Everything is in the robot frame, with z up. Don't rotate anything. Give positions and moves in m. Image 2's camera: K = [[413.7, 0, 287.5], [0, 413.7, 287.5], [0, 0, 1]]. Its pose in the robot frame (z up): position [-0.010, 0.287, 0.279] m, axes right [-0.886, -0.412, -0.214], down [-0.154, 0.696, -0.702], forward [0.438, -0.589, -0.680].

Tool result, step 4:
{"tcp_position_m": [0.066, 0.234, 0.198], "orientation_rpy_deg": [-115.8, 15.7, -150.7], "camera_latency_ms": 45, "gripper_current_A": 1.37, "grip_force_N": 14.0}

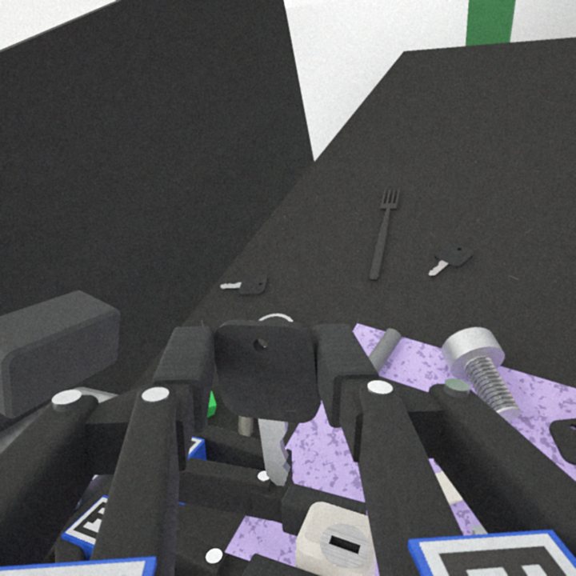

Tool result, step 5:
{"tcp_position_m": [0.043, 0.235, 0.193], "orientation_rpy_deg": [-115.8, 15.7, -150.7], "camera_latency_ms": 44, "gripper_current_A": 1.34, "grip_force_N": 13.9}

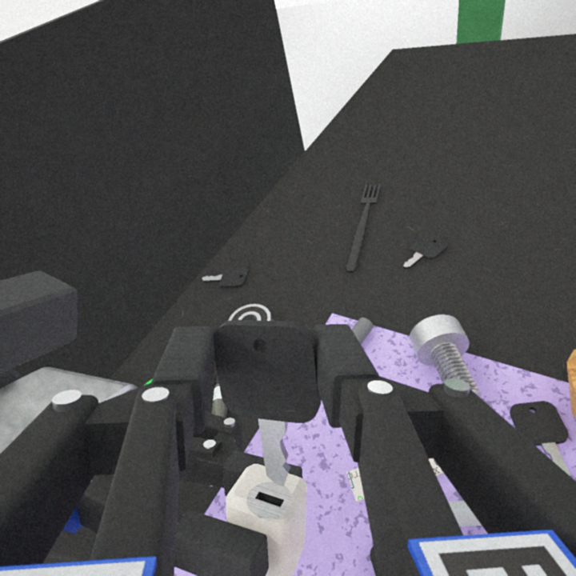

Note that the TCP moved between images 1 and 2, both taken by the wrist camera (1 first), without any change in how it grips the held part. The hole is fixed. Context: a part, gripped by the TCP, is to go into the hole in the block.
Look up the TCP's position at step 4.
[0.066, 0.234, 0.198]
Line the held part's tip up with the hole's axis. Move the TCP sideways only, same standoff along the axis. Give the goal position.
[0.046, 0.236, 0.194]
